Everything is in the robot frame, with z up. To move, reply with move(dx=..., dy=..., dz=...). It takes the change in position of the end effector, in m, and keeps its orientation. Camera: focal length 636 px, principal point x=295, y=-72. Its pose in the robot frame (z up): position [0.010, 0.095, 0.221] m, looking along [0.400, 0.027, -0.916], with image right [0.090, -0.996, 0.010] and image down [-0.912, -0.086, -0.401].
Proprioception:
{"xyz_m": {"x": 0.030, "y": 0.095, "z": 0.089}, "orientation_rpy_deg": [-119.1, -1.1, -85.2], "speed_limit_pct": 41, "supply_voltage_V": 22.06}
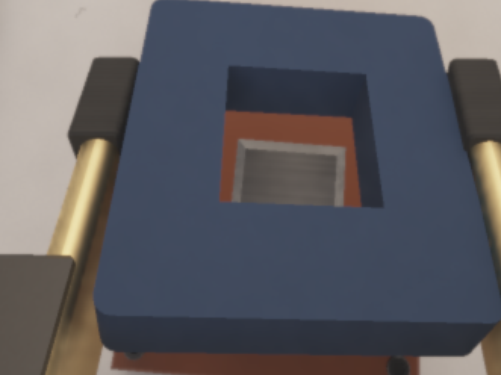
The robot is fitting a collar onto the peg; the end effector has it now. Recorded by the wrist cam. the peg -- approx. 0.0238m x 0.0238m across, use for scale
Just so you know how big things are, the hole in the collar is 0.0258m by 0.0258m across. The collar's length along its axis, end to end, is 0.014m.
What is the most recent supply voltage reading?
22.06 V
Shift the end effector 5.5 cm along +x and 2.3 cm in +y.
move(dx=0.055, dy=0.023, dz=0.000)
